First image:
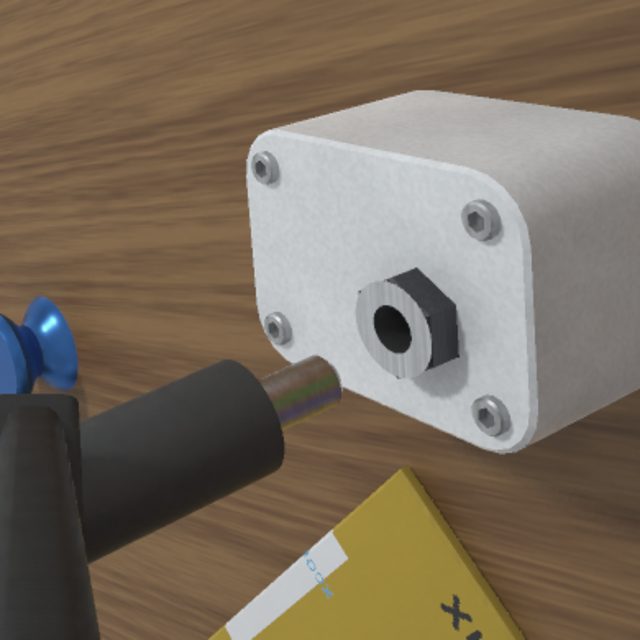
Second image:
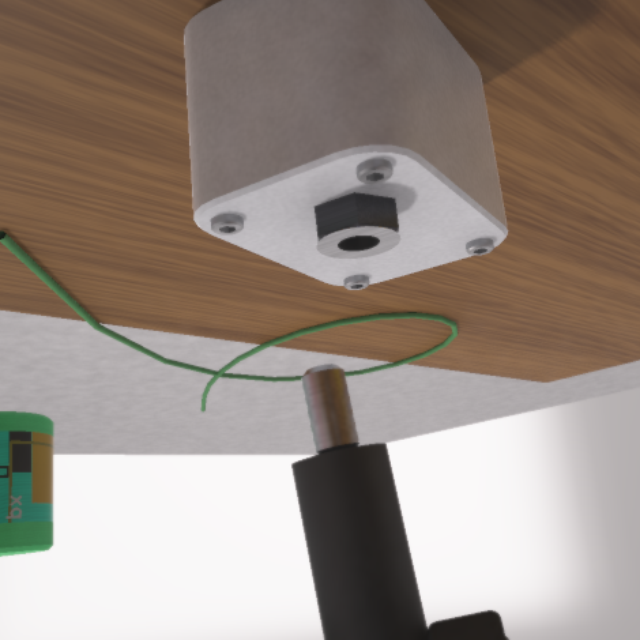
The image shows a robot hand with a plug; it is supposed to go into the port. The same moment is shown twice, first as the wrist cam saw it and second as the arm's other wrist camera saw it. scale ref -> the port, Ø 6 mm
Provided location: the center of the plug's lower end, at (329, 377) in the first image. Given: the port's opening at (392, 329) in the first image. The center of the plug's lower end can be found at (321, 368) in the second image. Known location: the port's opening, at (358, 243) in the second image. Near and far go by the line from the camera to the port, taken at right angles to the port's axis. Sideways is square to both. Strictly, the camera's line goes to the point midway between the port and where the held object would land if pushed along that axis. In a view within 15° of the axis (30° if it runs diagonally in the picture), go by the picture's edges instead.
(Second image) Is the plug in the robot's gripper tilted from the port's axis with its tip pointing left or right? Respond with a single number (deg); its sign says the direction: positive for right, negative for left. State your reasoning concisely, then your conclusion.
Tip at (321, 368)
30 mm back along its center line: (372, 616)
If it were straight, that would be at (346, 621)
The difference has a component of 26.6 px right
At about 8.64 px/mm, that's 26.6 / 8.64 = 3.1 mm
Its back end leans asin(3.1 / 30) = 6° that way, so its tip points left
Final answer: -6
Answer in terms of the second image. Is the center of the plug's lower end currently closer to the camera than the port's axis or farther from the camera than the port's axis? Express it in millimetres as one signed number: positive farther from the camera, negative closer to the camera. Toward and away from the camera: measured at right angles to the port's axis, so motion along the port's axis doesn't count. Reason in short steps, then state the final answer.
The second image: tip at (321, 368), port at (358, 243)
The first image: tip at (329, 377), port at (392, 329)
Let g be the gap along the axis, d the offset away from the second image's camera, and s the offset to the right in the second image
s ≈ -6.7 mm
In the second image it looks 15.1 mm out along the axis: 0.93 g + 0.36 d + 0.01 s = 15.1
In the first image it looks 2.1 mm across the axis (down is positive): -0.87 d + 0.49 s = 2.1
Solving: g = 18.7 mm, d = -6.2 mm
Final answer: -6.2
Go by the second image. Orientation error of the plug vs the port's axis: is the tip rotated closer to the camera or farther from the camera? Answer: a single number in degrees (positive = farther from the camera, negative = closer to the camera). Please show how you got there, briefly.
If it were straight, the plug would be seen about 77° from end-on
It's seen about 78° from end-on
Its back end leans 78 - 77 = 1° farther from the camera, so its tip points closer to the camera
Final answer: -1
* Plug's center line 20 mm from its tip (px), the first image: (173, 449)
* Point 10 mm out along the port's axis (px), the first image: (331, 353)
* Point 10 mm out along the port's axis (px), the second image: (366, 311)
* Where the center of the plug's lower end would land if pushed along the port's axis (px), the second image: (308, 231)
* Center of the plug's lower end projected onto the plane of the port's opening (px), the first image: (449, 327)
